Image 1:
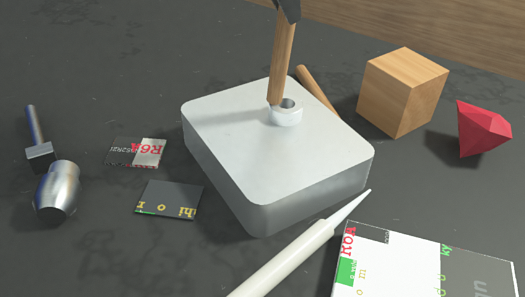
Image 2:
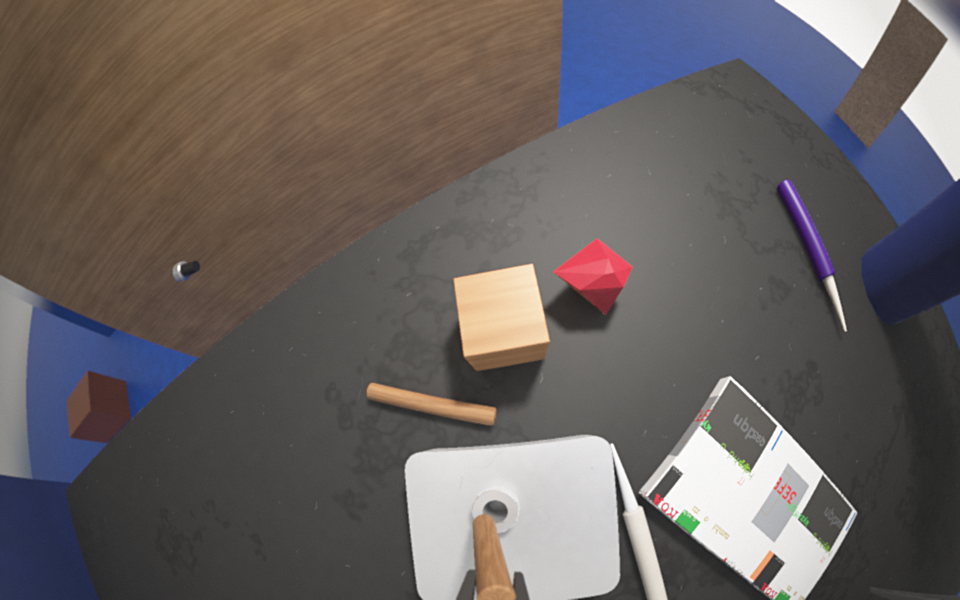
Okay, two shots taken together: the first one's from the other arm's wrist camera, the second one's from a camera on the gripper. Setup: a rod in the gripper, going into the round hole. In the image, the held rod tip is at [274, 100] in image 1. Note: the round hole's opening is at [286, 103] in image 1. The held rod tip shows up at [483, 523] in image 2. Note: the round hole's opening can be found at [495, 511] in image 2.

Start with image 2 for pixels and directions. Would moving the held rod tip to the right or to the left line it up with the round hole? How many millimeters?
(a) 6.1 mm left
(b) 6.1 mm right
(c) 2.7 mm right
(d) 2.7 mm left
c
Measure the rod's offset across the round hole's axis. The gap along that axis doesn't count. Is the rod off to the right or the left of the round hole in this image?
The left
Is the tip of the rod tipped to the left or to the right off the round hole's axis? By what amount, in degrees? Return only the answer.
Left, 9 degrees
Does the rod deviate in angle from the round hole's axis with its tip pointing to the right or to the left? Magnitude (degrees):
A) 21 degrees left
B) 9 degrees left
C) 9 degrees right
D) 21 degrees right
B
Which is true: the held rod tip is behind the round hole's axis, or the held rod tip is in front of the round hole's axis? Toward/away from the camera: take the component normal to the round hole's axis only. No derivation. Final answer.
Behind
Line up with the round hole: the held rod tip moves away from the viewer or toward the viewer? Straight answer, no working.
Toward
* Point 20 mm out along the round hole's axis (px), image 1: [288, 73]
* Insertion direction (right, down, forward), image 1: [-0.04, 0.74, 0.67]
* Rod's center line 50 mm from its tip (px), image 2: [491, 570]
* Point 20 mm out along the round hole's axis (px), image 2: [490, 524]
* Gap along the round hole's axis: 0.8 mm
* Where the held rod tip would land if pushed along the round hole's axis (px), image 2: [483, 523]
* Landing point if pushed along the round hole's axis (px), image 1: [274, 101]
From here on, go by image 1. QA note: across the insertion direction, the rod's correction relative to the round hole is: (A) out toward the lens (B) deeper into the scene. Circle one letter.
A
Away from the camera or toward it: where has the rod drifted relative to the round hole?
Away from it
